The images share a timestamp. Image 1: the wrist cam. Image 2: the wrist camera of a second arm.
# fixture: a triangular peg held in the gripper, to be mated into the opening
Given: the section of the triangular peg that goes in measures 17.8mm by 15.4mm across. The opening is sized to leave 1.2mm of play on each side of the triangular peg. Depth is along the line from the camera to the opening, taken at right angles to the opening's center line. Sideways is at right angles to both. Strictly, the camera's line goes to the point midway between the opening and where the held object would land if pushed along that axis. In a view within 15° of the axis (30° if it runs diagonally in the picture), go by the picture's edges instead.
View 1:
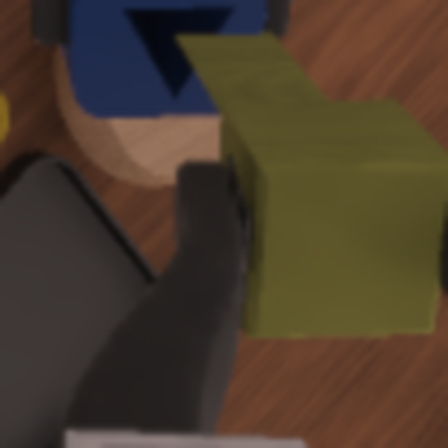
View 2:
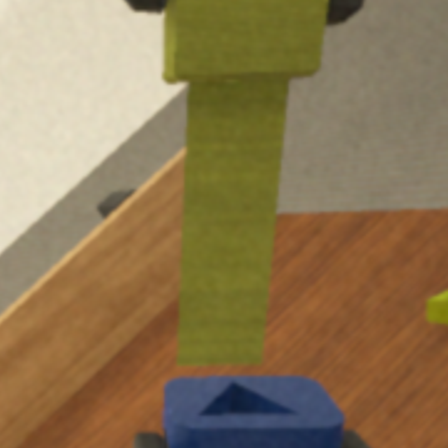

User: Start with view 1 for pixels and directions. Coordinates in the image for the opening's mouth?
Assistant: [177, 39]
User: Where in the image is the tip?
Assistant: [222, 61]
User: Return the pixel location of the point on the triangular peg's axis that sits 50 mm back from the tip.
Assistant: [293, 168]
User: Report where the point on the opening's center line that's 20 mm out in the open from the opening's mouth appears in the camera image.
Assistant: [196, 73]
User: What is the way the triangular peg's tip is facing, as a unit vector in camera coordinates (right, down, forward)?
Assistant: [-0.02, -0.36, 0.93]
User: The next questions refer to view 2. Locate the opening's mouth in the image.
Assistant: [242, 402]
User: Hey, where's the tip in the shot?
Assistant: [215, 356]
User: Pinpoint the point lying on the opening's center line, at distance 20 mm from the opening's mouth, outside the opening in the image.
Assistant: [250, 315]
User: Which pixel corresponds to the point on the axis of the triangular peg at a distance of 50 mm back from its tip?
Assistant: [231, 102]
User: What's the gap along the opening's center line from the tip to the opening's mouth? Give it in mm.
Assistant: 10.7 mm
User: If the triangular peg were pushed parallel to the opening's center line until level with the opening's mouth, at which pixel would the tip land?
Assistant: [212, 401]
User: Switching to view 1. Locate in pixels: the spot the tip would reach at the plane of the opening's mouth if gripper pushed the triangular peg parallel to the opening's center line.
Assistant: [211, 43]
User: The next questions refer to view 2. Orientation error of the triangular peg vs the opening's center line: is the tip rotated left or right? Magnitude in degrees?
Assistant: 0°
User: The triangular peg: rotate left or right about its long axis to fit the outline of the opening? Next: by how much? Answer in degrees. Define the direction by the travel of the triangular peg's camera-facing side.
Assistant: 0°
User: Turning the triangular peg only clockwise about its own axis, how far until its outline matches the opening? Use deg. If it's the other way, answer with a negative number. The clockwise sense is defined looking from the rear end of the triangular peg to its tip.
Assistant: 0
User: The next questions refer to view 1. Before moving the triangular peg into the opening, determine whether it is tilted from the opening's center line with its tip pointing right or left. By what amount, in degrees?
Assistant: 0°
